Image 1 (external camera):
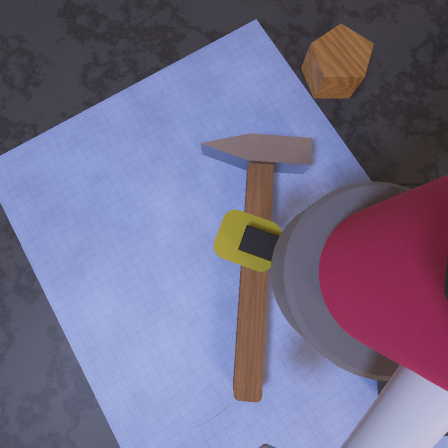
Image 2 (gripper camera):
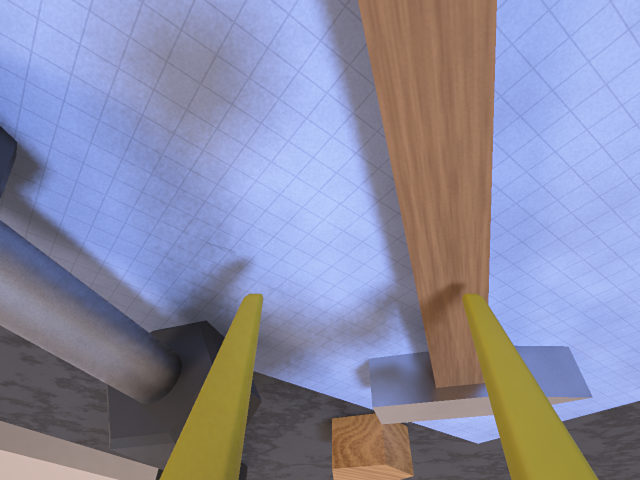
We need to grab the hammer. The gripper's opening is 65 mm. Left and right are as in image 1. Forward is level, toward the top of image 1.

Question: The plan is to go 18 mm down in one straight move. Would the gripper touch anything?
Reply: Yes.
